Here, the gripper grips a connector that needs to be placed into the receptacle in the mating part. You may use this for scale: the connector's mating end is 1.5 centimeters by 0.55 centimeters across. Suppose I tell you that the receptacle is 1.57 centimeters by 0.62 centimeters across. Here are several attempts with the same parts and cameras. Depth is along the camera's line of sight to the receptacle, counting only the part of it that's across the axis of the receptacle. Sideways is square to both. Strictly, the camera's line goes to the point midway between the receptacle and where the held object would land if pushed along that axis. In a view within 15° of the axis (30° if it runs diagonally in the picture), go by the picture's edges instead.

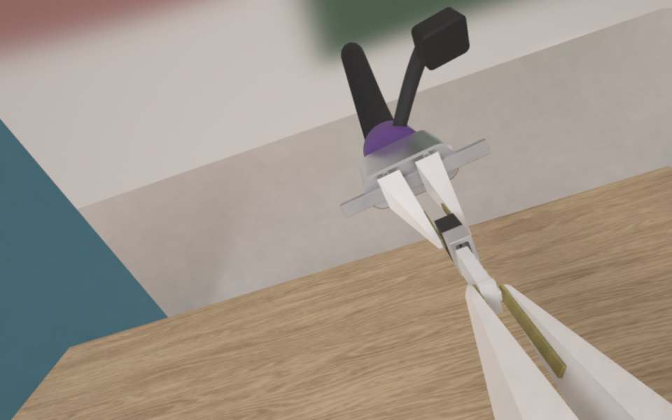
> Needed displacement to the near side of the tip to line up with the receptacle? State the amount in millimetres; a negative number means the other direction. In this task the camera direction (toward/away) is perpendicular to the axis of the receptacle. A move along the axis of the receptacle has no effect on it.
-3.9
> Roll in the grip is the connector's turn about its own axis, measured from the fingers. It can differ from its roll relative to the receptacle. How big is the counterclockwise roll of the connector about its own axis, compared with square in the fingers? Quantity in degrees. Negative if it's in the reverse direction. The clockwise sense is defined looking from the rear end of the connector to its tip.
22
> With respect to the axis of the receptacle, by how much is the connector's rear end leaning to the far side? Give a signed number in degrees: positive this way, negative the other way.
5

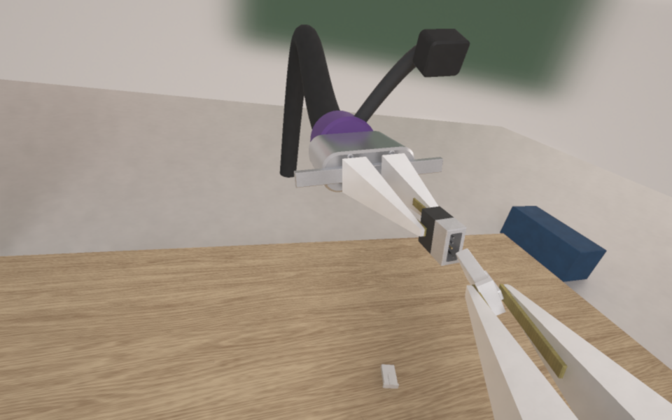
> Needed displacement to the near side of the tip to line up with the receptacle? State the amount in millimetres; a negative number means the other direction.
-1.0
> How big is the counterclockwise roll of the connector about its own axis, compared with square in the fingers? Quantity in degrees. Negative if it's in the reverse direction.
27
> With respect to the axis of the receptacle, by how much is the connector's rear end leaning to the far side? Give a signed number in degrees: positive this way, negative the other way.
-12

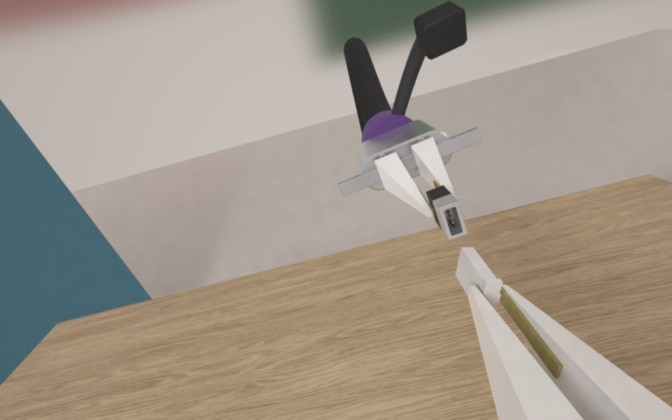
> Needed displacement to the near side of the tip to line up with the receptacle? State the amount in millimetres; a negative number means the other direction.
2.8
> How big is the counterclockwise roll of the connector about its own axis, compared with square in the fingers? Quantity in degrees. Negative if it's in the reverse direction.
-1
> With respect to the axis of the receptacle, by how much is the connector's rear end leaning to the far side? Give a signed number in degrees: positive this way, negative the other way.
3

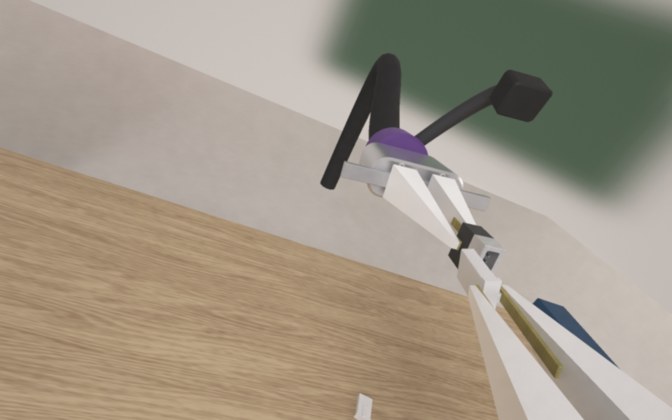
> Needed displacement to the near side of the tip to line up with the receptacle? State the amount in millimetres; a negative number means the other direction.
-9.6
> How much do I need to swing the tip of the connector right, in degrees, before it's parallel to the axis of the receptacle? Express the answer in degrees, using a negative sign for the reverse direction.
-2
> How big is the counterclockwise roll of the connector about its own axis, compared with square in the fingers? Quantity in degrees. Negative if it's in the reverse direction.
0
